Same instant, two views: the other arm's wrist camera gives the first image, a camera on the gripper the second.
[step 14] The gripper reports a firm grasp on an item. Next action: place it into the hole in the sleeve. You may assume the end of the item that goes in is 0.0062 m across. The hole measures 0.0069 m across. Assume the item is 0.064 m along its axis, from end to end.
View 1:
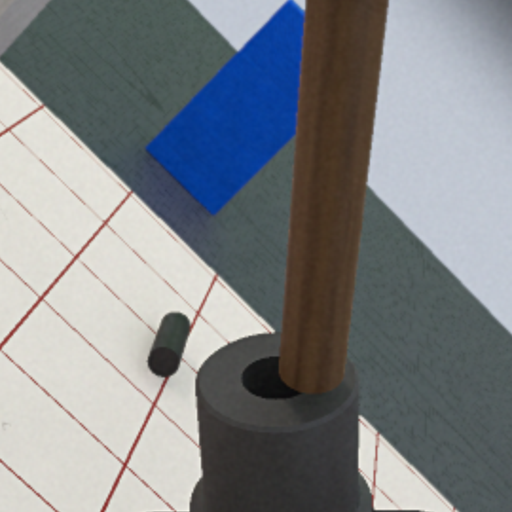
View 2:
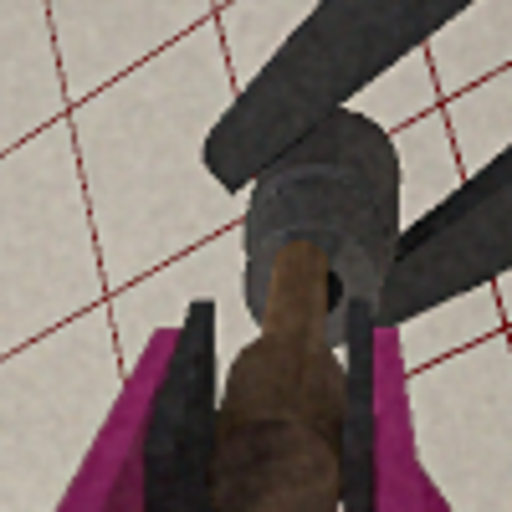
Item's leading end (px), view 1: [311, 370]

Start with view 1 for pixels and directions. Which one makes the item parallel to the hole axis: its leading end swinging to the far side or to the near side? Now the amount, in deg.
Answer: 6.8 degrees to the near side
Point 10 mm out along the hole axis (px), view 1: [274, 290]
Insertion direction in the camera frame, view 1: [0.02, 0.77, 0.63]
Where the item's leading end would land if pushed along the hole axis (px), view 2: [302, 261]
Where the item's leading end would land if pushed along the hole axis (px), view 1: [311, 385]
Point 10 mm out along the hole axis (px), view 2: [306, 326]

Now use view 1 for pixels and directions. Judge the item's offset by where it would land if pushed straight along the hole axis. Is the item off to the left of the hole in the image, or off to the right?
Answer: It's off to the right.
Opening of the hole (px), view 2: [312, 289]
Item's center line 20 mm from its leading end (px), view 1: [328, 198]
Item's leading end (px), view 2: [301, 267]
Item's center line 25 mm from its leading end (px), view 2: [293, 332]

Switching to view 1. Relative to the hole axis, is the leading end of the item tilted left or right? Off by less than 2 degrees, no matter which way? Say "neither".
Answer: Left
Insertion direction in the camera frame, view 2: [0.04, -0.40, 0.92]

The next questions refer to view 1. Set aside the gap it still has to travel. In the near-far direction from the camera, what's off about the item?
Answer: It's too near the camera.
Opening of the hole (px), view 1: [277, 377]

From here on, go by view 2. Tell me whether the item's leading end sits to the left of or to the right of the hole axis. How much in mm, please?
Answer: 1.6 mm left

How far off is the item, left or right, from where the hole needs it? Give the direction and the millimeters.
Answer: 1.6 mm left
